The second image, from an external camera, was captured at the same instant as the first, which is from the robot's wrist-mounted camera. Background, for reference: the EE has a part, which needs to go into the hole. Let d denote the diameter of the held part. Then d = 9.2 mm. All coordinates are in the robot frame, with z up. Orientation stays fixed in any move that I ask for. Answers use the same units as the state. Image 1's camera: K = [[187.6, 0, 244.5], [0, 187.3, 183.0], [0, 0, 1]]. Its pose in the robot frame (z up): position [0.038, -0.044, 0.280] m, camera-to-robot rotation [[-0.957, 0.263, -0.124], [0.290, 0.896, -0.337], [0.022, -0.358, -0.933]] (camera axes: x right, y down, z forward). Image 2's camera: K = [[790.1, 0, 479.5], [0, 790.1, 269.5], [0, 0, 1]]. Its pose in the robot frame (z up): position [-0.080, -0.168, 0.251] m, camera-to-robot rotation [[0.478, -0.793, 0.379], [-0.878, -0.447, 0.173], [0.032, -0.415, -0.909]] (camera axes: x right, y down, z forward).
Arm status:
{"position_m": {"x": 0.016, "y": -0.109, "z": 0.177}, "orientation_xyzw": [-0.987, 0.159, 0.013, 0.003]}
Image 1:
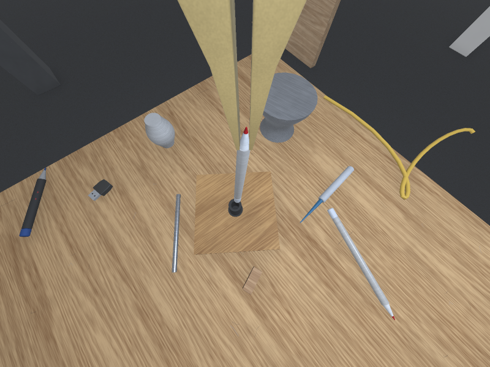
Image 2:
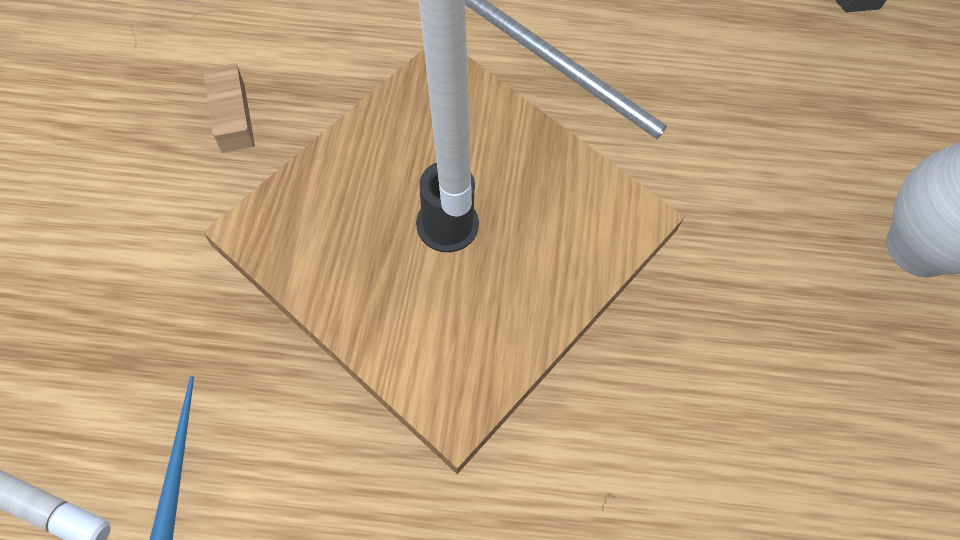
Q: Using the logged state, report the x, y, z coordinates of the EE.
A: {"x": 0.016, "y": -0.109, "z": 0.177}
